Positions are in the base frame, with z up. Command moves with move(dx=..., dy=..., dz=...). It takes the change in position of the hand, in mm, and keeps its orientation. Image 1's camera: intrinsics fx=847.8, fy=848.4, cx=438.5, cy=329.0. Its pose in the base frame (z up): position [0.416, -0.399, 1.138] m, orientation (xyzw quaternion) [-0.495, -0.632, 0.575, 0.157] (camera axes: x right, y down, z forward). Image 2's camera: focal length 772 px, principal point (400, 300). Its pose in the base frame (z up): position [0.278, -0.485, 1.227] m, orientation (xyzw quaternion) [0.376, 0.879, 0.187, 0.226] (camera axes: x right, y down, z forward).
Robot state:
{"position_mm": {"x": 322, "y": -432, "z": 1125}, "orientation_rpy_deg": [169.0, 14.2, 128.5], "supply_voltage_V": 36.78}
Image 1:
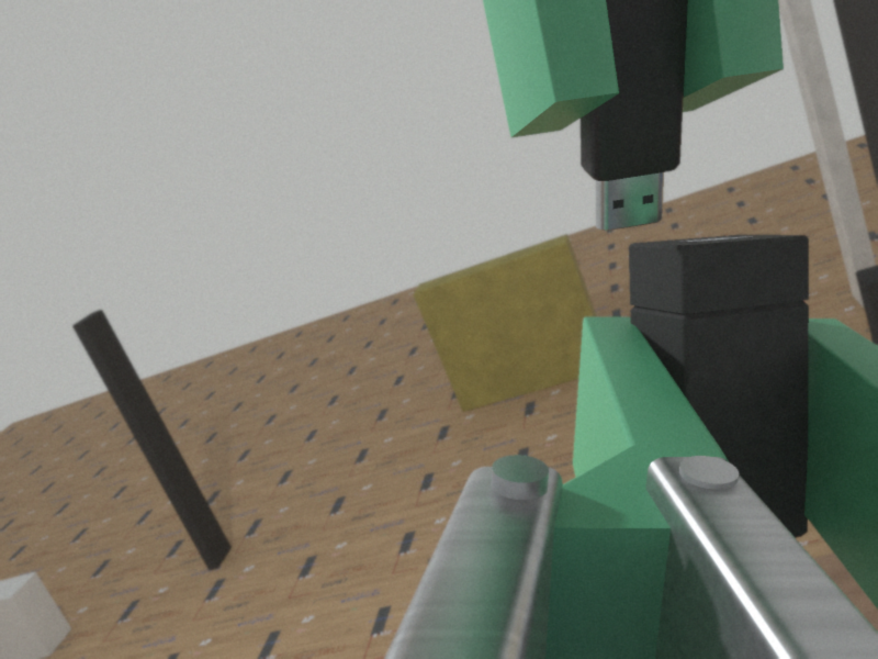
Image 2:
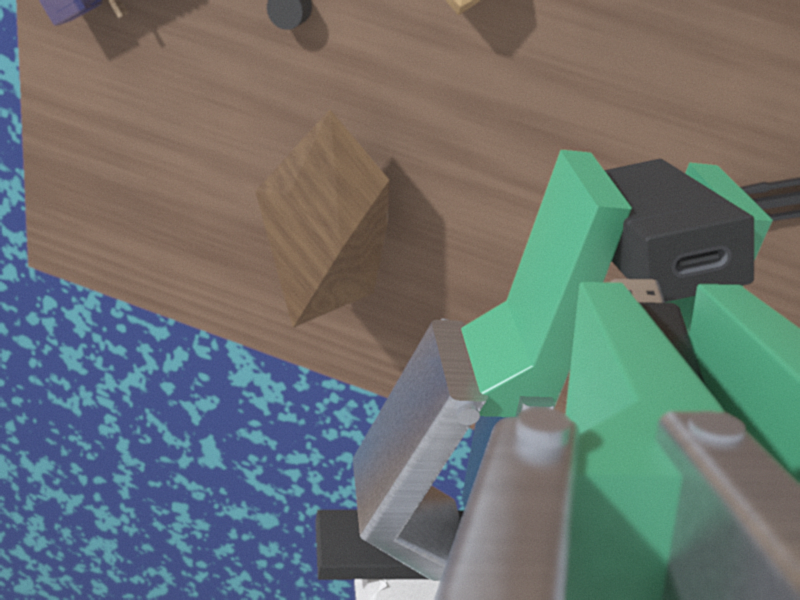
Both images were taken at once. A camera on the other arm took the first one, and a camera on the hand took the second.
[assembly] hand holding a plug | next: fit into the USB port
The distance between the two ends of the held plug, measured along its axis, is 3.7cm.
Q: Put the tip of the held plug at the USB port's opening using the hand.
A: move(dx=-8, dy=7, dz=-7)
